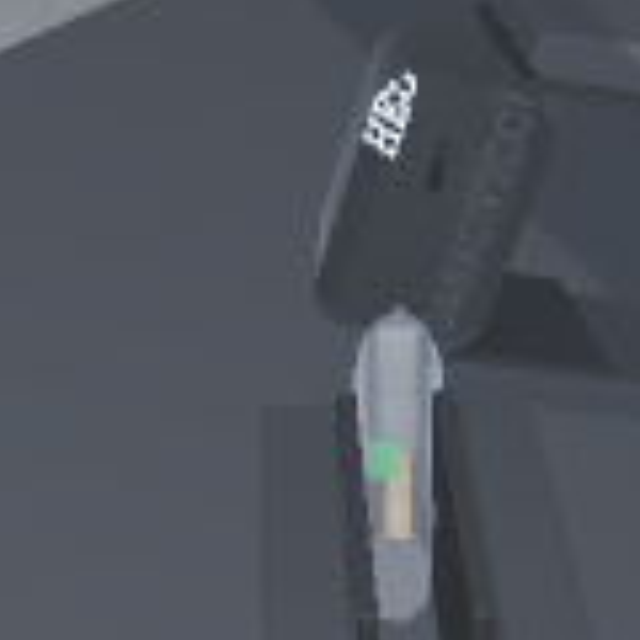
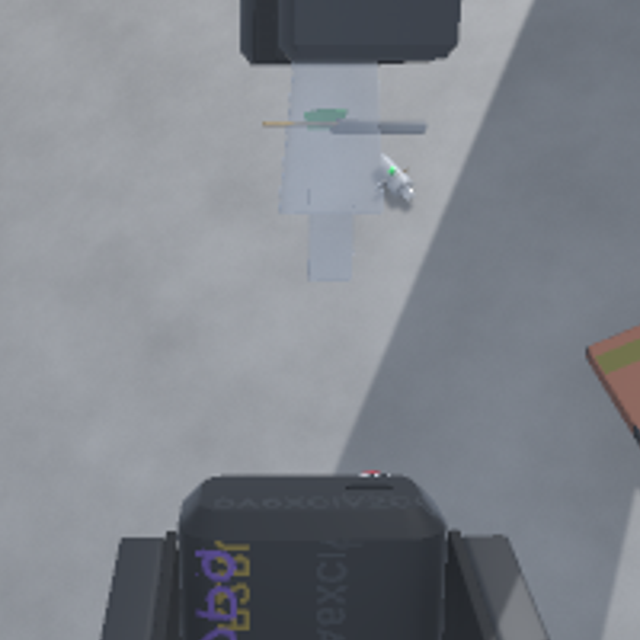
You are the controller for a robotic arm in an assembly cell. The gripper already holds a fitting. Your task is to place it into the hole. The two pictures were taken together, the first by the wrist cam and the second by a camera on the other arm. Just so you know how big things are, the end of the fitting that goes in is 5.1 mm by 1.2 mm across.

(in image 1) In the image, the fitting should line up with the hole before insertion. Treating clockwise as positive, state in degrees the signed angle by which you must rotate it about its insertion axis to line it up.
+18°

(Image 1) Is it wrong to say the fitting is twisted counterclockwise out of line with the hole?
No

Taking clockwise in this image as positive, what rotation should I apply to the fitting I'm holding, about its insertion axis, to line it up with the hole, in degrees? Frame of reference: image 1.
+18°

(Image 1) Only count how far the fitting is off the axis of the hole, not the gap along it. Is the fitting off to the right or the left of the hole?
It's off to the left.

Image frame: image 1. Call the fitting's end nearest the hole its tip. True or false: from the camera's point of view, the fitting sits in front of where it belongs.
False
